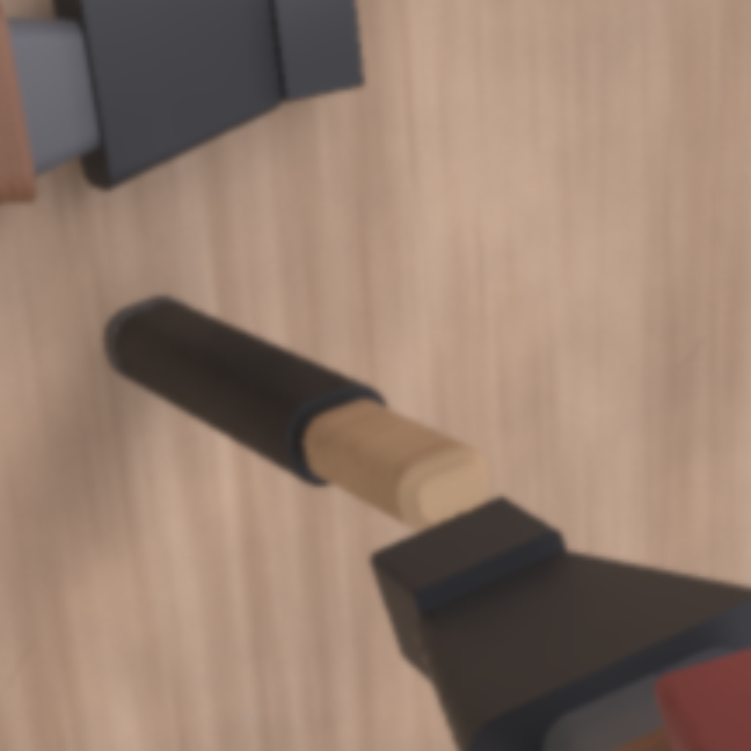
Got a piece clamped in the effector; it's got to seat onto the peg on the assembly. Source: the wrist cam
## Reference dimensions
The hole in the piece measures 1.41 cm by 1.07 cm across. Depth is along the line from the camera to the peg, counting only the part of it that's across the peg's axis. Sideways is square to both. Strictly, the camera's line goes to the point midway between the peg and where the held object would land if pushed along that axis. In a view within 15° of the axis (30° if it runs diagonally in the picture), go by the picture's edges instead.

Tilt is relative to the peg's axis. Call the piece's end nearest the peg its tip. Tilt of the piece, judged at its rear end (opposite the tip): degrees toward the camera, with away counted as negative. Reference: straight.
8°
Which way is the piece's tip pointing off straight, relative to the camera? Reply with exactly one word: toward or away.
away
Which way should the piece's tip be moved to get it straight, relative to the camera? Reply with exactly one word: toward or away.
toward
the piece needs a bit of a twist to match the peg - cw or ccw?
cw
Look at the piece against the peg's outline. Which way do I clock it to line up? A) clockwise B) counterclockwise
A
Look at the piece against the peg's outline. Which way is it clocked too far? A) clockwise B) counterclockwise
B
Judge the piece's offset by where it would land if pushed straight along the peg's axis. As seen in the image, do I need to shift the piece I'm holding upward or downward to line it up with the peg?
upward
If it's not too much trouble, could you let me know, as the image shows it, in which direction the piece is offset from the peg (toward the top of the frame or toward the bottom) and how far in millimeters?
Toward the bottom of the frame, 9.0 mm
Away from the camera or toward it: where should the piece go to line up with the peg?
Away from it
